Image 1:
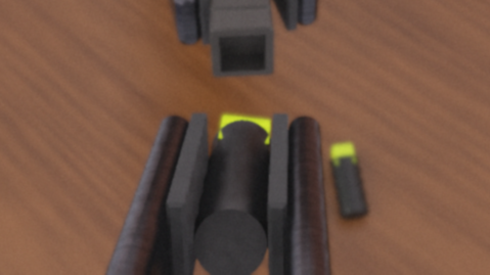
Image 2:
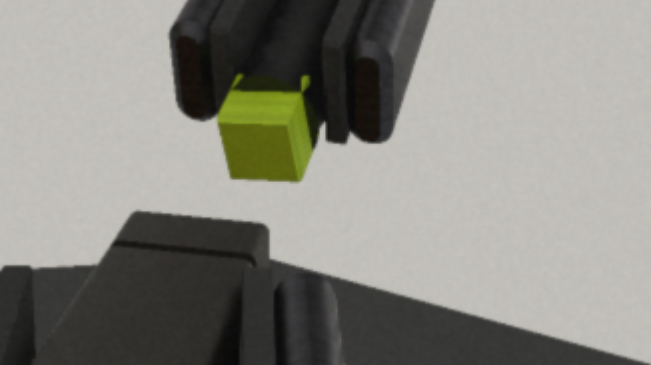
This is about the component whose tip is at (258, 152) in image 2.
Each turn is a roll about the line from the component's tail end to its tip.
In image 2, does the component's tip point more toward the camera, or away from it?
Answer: toward
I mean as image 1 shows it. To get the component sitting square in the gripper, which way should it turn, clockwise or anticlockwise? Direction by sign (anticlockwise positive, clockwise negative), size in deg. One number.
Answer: +7
